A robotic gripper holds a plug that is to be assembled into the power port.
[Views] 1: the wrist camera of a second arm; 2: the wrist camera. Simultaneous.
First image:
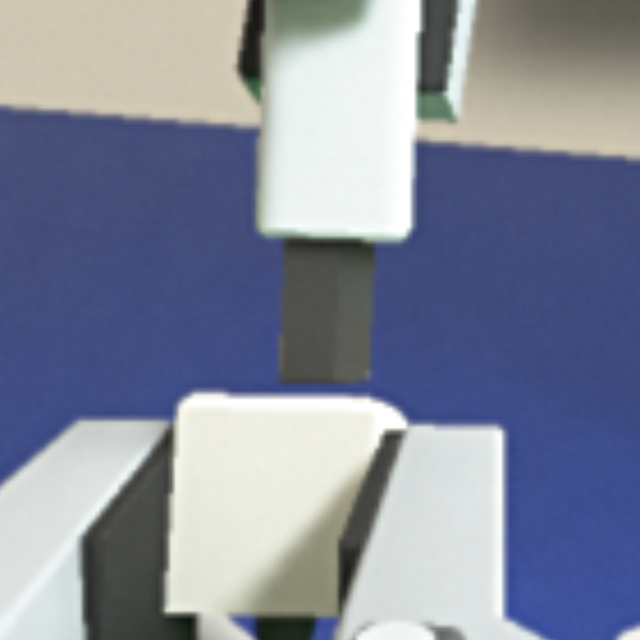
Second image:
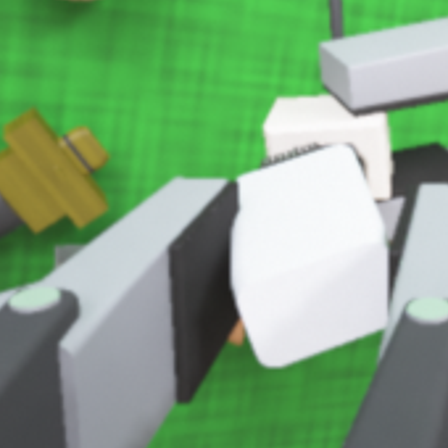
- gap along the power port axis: 3.2 mm
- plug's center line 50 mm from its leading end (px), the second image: (320, 289)
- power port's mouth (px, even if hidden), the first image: (295, 404)
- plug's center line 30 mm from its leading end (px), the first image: (336, 65)
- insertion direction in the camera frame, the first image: [-0.02, 0.99, -0.17]
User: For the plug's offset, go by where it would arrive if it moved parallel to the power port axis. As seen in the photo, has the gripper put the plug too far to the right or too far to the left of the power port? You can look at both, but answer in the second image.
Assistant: It has put it too far to the left.
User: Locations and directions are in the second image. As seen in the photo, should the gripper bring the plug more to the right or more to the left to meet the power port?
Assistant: It should bring it more to the right.
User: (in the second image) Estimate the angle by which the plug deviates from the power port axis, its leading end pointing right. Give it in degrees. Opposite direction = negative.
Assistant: -10
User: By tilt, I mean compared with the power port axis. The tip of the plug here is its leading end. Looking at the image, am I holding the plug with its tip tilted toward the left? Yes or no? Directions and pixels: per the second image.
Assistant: Yes
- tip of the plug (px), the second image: (295, 169)
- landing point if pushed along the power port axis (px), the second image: (297, 162)
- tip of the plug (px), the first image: (322, 373)
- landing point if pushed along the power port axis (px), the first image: (321, 407)
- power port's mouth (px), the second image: (325, 168)
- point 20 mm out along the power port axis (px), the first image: (305, 194)
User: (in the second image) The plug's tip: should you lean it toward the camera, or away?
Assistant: toward
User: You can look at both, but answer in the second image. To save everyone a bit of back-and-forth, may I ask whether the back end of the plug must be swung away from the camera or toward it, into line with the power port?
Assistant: Away
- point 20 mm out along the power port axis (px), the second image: (315, 212)
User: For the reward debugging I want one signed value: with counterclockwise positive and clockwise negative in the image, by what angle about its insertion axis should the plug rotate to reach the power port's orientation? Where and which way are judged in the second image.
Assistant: -11°
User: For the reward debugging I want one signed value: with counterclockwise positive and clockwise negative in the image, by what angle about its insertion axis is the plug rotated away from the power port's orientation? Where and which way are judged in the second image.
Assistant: 11°
